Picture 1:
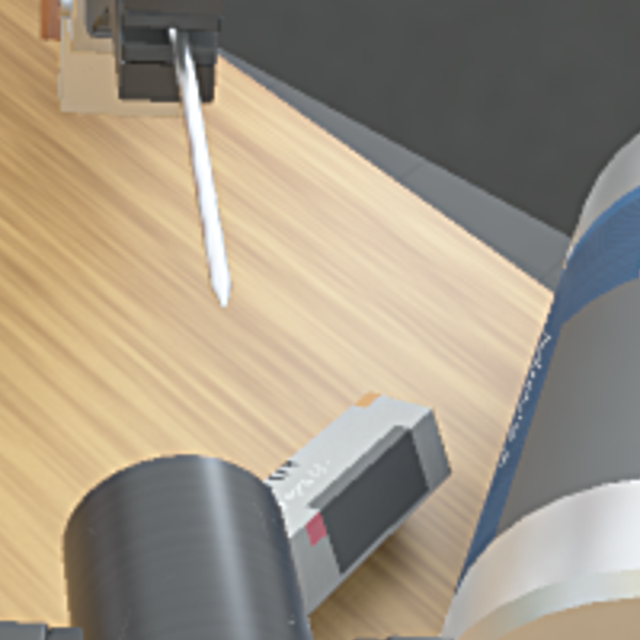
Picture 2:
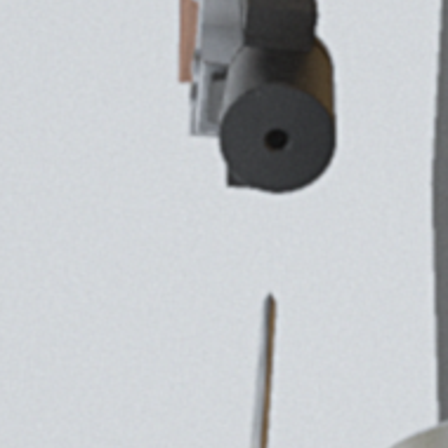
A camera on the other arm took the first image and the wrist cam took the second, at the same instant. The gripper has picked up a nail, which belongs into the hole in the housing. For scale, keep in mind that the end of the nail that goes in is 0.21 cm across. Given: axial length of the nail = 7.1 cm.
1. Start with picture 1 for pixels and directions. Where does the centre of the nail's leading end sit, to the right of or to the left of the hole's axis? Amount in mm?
8.5 mm right
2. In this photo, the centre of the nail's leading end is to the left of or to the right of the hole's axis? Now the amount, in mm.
8.5 mm right
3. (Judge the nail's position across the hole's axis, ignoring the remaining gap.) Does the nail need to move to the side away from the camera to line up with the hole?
No
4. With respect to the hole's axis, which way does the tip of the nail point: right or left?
left
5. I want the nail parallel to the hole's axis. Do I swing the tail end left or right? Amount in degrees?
2° left
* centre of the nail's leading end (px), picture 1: (224, 307)
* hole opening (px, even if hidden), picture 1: (173, 537)
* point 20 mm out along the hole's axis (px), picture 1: (148, 389)
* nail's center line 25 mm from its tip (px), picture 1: (202, 173)
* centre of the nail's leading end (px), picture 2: (270, 292)
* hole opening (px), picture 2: (277, 140)
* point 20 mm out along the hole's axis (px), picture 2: (274, 193)
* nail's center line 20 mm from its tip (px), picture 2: (264, 373)
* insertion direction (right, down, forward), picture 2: [-0.01, -0.46, 0.89]
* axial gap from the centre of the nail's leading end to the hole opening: 33.5 mm
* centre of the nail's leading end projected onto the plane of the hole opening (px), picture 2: (276, 193)
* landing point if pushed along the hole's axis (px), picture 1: (278, 538)
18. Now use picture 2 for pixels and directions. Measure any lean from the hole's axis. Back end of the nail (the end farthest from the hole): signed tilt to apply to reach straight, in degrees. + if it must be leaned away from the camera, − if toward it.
-2°
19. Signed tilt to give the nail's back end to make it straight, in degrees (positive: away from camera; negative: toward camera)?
-2°
